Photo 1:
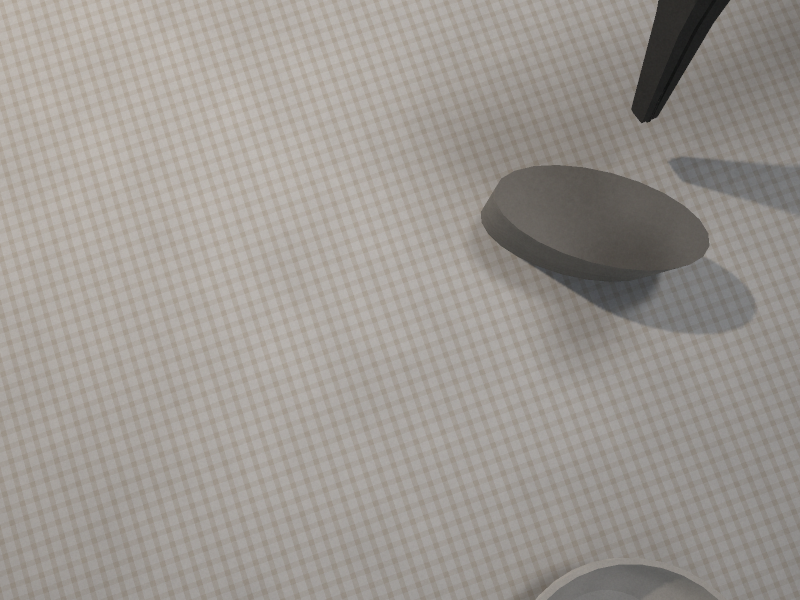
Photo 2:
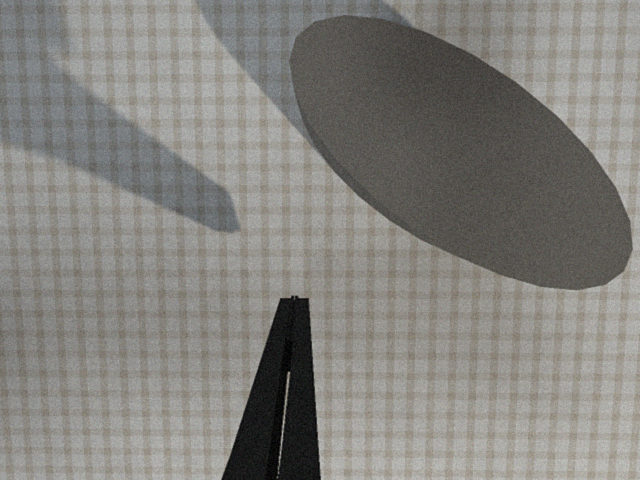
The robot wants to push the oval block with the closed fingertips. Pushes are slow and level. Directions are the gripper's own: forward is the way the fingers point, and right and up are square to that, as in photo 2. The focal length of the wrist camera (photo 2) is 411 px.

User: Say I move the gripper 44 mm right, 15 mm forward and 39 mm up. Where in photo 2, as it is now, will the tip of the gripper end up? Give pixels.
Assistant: (433, 178)

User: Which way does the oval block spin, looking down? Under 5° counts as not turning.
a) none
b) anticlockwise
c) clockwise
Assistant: a

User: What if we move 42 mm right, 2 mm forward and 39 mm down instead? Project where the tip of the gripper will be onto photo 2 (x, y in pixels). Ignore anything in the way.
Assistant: (411, 391)

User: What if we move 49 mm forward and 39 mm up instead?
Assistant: (299, 152)
